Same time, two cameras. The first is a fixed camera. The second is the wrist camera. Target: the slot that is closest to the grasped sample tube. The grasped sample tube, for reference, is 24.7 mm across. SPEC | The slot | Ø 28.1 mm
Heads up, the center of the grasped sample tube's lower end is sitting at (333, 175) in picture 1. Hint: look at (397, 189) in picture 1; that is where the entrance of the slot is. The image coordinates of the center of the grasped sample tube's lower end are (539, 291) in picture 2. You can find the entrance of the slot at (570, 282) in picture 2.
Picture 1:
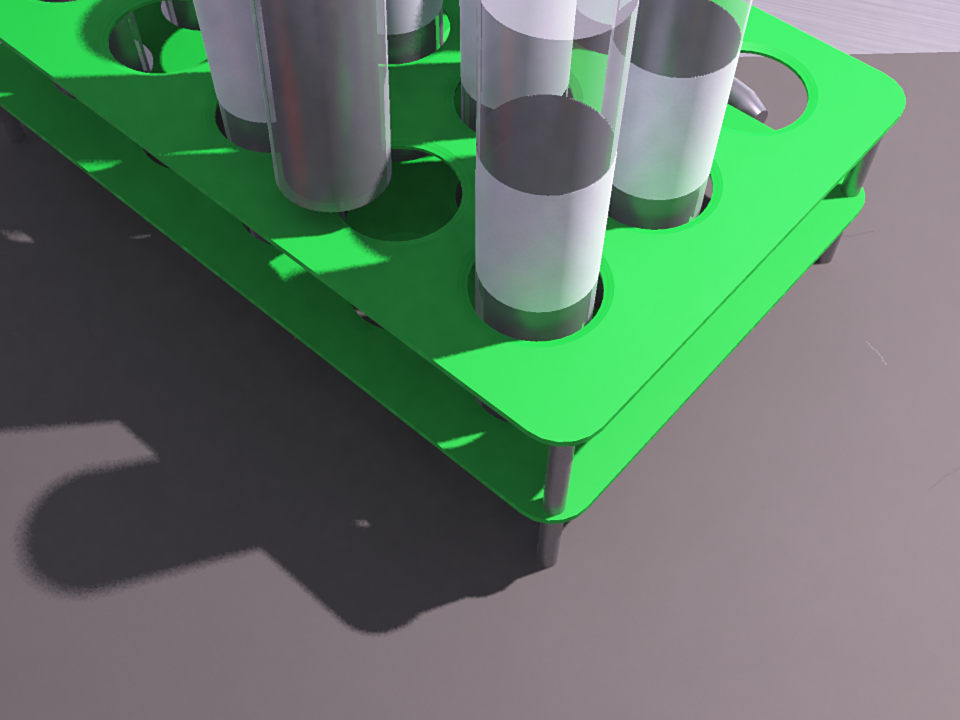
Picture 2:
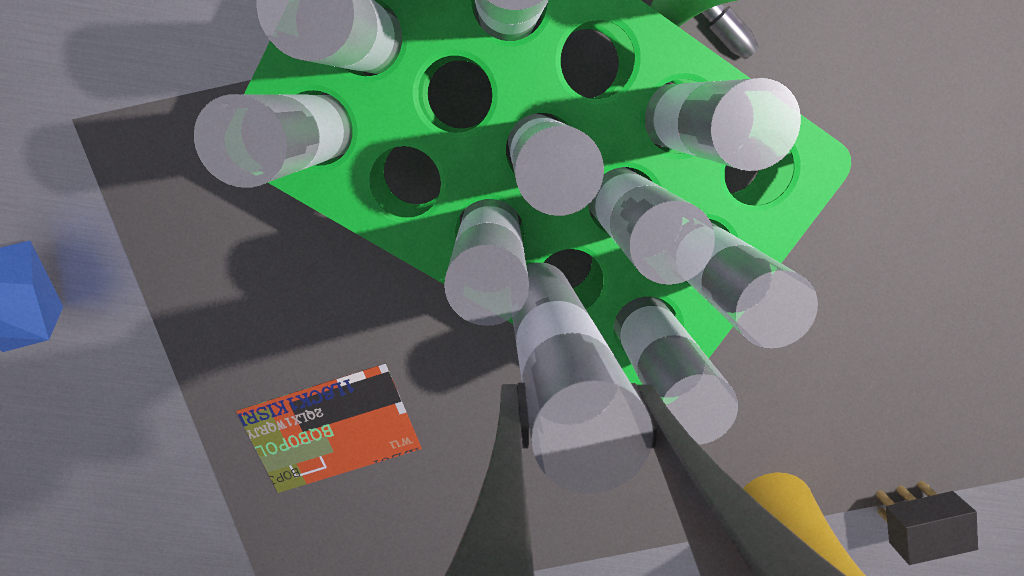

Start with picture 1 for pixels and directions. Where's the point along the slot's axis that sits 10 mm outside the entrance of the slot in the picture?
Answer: (395, 156)
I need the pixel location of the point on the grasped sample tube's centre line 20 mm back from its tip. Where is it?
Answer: (327, 99)
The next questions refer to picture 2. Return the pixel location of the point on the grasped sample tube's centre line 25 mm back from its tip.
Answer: (544, 307)
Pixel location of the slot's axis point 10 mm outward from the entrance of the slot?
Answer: (572, 289)
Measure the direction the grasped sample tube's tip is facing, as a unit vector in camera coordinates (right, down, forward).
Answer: [-0.04, -0.22, 0.98]
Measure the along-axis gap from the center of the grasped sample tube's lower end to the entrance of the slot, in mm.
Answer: 5 mm
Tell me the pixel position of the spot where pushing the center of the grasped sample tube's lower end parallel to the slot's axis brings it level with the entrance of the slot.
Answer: (538, 288)
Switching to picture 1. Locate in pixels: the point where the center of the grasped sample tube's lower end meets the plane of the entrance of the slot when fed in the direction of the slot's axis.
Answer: (336, 190)
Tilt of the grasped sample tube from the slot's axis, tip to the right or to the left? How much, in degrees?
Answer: Left, 2.3 degrees
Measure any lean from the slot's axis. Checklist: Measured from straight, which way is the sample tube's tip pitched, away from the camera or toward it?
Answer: The tip is pitched 3.9° toward the camera.
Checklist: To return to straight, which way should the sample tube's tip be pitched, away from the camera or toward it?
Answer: The tip should be pitched 3.9° away from the camera.
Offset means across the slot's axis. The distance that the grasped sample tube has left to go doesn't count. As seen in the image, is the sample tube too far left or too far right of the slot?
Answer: Too far left
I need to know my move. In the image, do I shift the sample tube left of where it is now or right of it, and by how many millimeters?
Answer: Right of it, 13 mm
